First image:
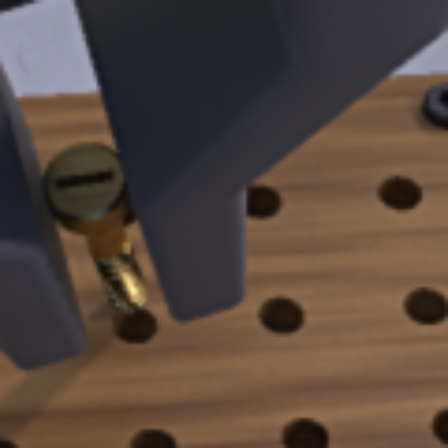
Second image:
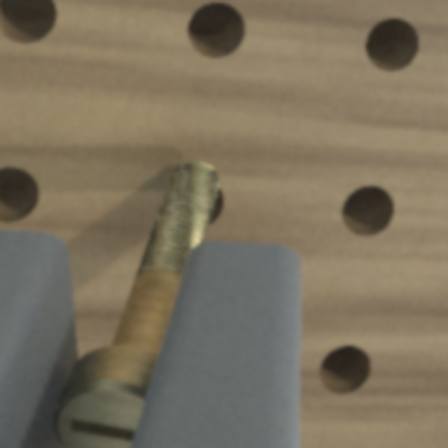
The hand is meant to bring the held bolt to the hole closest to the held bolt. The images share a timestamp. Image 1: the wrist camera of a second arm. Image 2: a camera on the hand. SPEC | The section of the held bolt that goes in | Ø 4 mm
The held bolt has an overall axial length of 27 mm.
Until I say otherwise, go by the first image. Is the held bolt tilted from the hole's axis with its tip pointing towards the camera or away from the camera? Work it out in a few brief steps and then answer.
Tip at [128, 294]
20 mm back along its center line: [97, 214]
If it were straight, that would be at [141, 158]
The difference has a component of 50.5 px towards the camera
At about 8.38 px/mm, that's 50.5 / 8.38 = 6.0 mm
Its rear end leans asin(6.0 / 20) = 17° that way, so its tip points away from the camera
Final answer: away

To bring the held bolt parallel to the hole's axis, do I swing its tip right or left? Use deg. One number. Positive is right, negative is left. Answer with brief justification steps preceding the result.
Tip at [128, 294]
20 mm back along its center line: [97, 214]
If it were straight, that would be at [141, 158]
The difference has a component of 37.9 px left
At about 10.93 px/mm, that's 37.9 / 10.93 = 3.5 mm
Its rear end leans asin(3.5 / 20) = 10° that way, so its tip points right
Final answer: -10

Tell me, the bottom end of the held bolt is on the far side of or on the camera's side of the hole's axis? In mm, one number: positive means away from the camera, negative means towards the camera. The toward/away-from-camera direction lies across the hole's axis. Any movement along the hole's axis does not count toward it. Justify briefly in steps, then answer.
The first image: tip at [128, 294], hole at [134, 325]
The second image: tip at [195, 179], hole at [195, 203]
Let g be the gap along the axis, d the offset away from the first image's camera, and s the offset to the right in the first image
s ≈ -0.9 mm
In the first image it looks 2.9 mm out along the axis: 0.61 g + 0.79 d = 2.9
In the second image it looks -1.9 mm out along the axis: 0.38 g - 0.81 d + 0.45 s = -1.9
Solving: g = 1.5 mm, d = 2.5 mm
Final answer: +2.5
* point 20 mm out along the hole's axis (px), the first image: [148, 191]
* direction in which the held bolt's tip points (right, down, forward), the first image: [0.17, 0.21, 0.96]
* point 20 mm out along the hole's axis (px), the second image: [219, 312]
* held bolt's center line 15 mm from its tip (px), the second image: [156, 299]
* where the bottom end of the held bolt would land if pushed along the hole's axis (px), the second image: [194, 172]
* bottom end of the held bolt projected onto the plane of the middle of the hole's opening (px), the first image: [127, 304]
